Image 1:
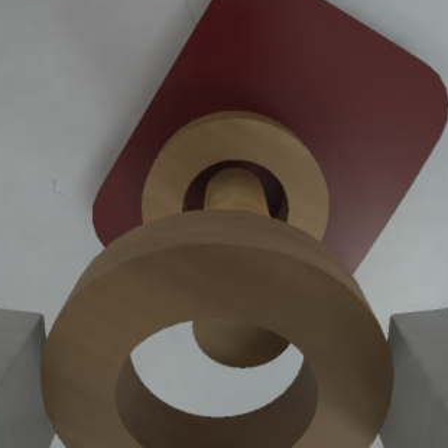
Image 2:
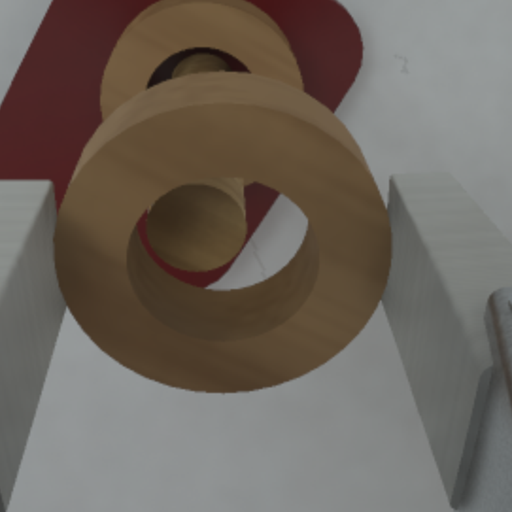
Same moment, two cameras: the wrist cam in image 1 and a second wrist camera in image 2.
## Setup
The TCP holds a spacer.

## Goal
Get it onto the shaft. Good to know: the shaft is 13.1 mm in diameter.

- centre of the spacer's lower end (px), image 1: (217, 350)
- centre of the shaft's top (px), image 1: (244, 326)
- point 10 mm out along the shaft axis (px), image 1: (247, 368)
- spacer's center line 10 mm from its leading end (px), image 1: (216, 396)
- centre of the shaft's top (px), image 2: (196, 229)
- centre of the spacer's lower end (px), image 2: (222, 217)
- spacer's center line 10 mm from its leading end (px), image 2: (223, 258)
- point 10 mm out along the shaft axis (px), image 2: (194, 269)
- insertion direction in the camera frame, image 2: [-0.01, -0.33, 0.94]
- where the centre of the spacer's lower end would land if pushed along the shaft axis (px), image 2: (222, 211)
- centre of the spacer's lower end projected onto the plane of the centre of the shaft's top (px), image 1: (217, 343)
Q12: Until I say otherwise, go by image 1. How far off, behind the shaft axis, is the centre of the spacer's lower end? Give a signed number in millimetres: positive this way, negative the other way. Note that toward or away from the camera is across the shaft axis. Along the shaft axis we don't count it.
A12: 2.5
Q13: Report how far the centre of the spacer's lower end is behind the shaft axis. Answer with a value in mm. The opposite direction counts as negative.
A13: 2.5
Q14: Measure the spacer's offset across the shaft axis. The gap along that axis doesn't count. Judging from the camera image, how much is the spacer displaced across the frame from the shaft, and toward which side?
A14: 3.5 mm toward the left
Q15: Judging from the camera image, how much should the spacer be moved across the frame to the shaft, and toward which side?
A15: 3.5 mm toward the right
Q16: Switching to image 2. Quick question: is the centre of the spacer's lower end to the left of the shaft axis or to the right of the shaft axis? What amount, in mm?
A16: right, 3.3 mm
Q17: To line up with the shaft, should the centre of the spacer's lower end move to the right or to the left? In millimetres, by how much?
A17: left, 3.3 mm
